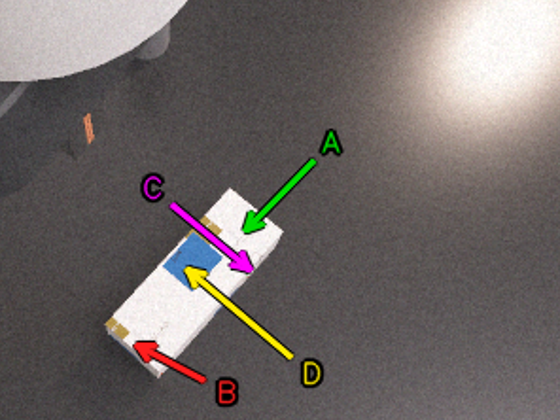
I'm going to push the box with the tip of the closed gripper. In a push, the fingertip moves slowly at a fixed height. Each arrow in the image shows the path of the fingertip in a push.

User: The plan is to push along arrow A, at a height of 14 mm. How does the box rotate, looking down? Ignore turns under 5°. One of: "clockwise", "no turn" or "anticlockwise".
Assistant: no turn
